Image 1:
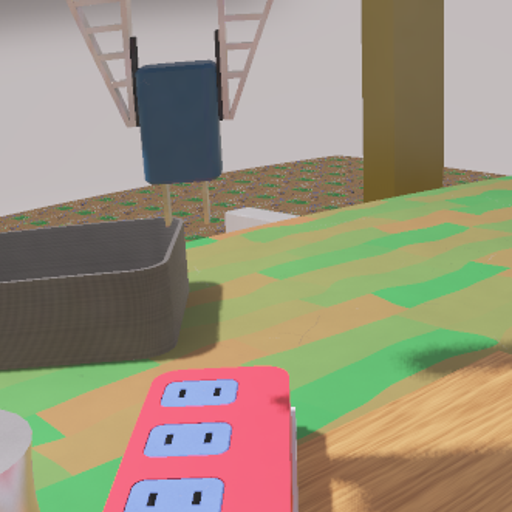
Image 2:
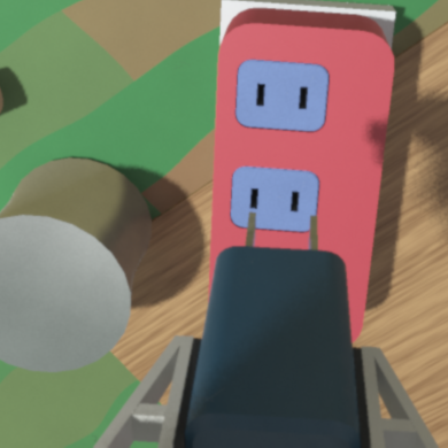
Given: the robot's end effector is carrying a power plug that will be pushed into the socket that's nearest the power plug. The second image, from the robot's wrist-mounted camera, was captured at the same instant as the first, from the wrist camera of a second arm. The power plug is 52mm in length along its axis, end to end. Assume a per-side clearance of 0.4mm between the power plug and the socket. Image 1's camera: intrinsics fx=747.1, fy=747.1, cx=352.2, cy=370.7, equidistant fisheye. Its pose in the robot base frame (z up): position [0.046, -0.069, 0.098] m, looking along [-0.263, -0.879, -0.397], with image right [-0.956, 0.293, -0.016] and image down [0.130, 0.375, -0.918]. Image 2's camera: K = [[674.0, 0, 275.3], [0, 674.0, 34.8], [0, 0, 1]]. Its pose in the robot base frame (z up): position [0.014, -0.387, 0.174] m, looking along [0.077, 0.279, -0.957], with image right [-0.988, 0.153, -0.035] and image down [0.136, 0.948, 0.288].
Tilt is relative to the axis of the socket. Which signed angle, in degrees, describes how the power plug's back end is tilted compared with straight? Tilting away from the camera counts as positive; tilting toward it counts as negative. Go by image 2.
+6.0°
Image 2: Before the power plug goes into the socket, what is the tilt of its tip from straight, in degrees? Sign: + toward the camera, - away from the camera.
+6.0°
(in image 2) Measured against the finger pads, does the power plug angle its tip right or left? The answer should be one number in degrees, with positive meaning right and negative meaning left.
0.0
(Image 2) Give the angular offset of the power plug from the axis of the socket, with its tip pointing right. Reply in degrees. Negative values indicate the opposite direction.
0.0
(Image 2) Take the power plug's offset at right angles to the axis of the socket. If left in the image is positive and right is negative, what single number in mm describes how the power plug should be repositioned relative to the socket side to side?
+2 mm
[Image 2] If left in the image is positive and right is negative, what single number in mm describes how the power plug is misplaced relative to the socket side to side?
-2 mm
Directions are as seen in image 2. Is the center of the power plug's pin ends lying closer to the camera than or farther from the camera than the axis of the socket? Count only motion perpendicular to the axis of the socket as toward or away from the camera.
Farther
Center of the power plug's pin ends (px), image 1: (188, 222)
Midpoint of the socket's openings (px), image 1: (199, 392)
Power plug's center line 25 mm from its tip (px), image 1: (182, 147)
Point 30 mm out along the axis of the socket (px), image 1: (191, 312)
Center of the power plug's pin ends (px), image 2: (282, 225)
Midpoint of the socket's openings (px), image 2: (281, 96)
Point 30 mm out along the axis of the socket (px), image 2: (278, 140)
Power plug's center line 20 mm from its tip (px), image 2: (279, 295)
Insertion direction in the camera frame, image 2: [0.03, -0.29, 0.96]
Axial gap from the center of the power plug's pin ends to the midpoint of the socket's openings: 62 mm
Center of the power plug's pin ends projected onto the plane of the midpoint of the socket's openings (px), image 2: (287, 108)
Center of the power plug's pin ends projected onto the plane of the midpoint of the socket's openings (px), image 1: (204, 396)
